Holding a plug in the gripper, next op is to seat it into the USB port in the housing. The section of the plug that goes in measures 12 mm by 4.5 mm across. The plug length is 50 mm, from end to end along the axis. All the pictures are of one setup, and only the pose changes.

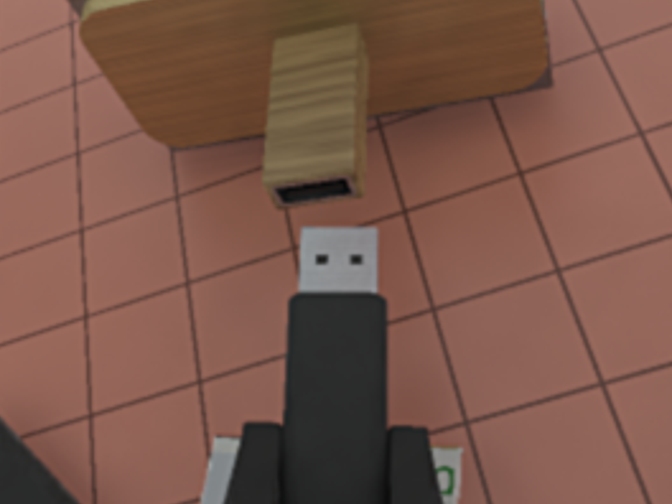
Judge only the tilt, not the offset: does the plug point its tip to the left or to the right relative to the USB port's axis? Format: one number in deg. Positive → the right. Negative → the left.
-1
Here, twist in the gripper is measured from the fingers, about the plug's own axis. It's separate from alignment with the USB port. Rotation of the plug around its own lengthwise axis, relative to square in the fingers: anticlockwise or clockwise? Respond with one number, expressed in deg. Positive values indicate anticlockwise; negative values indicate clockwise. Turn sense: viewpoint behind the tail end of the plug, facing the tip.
1
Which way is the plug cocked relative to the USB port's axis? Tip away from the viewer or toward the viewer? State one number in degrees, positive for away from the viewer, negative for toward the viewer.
-7
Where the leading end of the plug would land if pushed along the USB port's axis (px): (341, 187)

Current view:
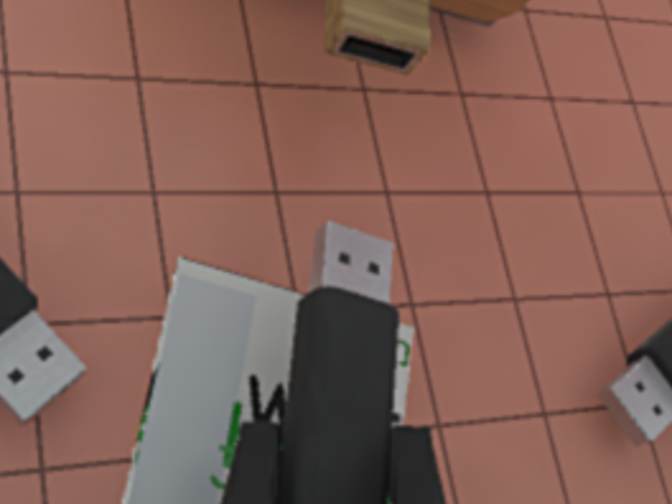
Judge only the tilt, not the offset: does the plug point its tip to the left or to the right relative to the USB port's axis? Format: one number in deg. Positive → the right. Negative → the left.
4
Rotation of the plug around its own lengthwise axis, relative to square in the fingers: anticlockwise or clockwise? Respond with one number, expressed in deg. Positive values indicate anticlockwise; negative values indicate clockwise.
-29
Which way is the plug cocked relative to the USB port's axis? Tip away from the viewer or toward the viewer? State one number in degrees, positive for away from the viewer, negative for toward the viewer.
2
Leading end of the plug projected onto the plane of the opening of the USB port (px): (356, 78)

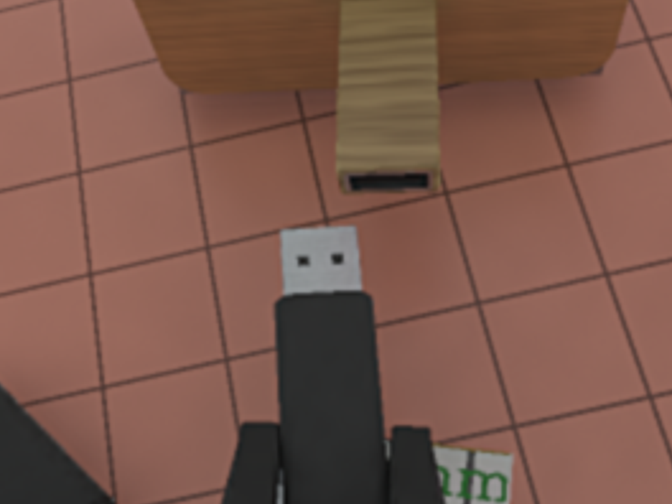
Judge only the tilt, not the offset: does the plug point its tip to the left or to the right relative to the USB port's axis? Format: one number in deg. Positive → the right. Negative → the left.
-5
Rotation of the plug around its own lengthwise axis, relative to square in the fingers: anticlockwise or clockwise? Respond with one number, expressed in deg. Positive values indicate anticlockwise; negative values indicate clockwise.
0
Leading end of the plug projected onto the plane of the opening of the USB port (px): (319, 199)

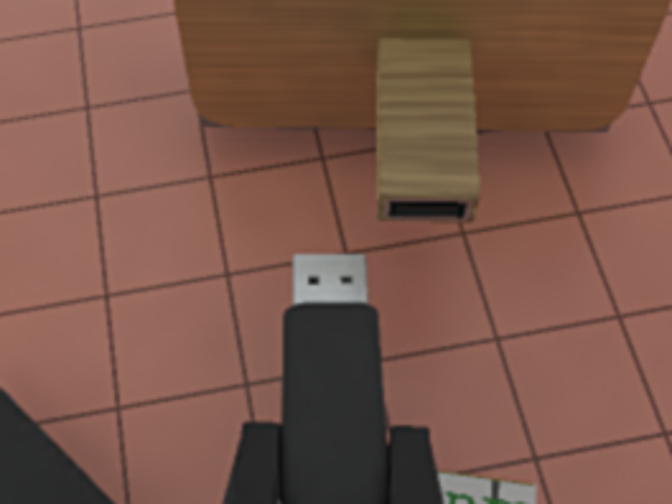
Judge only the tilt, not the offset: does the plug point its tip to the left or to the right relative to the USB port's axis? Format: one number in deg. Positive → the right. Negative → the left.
-3
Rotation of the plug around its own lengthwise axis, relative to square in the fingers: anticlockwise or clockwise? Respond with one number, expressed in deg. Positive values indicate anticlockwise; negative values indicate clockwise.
0
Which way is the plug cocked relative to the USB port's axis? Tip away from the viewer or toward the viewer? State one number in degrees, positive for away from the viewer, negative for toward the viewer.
10
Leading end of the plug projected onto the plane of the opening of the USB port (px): (329, 242)

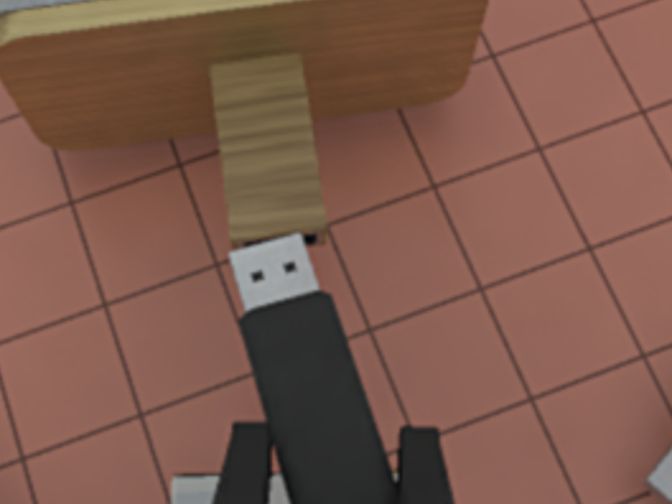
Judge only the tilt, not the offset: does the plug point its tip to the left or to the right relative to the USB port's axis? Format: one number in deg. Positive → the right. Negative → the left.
-9
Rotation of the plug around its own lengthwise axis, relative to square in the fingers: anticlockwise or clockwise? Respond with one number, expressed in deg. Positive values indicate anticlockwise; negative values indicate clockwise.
2
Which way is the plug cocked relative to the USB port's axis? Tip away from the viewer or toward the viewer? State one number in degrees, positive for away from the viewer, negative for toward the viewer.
10
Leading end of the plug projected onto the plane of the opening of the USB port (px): (264, 241)

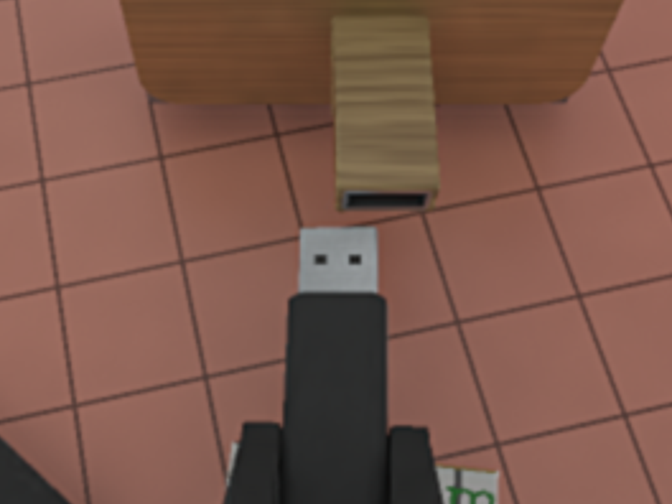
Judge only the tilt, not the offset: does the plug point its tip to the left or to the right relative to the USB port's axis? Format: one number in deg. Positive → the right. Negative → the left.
2
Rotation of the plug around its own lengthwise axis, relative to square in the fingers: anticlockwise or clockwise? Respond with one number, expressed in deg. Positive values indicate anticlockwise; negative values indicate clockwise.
4
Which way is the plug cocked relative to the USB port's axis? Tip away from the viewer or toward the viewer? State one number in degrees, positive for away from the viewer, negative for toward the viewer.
-1
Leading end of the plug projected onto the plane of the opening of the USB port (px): (339, 217)

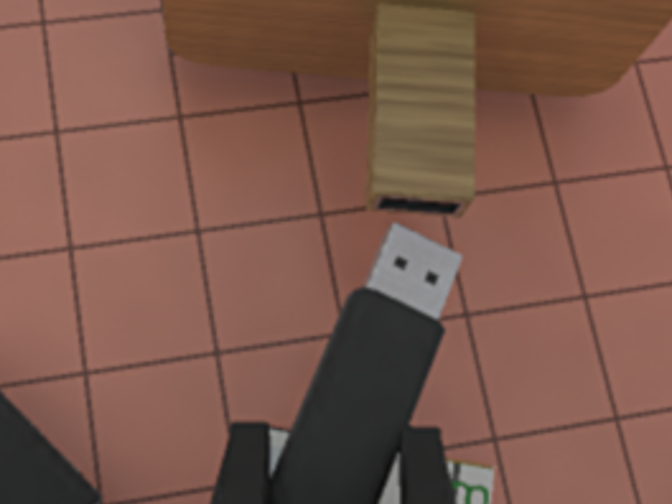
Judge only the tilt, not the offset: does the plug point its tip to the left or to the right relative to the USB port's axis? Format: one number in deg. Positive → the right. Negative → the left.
19
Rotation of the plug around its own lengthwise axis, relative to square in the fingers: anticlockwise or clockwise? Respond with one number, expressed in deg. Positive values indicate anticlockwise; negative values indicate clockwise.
-16
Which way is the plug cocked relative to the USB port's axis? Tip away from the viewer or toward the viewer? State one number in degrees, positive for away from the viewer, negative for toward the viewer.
5
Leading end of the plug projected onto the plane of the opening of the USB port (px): (424, 210)

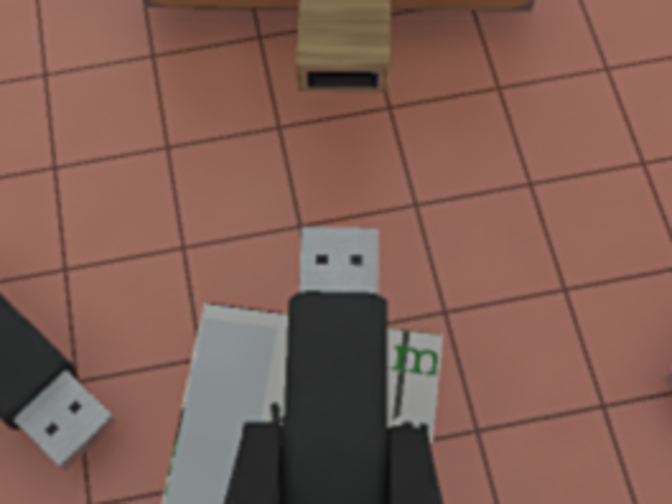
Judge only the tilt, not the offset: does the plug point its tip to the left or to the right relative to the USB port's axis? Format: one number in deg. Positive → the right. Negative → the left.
0
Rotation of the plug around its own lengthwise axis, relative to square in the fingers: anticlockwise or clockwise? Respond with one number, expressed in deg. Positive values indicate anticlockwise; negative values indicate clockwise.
0
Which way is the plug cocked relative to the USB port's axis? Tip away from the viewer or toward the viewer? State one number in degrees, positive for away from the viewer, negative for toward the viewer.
0
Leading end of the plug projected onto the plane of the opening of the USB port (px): (342, 79)
